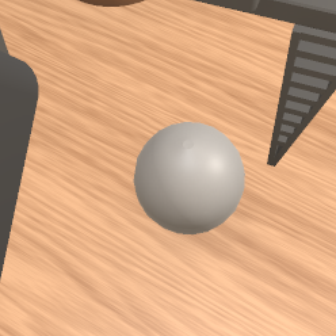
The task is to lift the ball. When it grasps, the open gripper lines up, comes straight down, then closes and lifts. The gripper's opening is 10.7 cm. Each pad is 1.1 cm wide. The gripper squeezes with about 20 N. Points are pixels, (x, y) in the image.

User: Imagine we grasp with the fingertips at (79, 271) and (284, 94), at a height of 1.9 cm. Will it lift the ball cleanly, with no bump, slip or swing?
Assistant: Yes
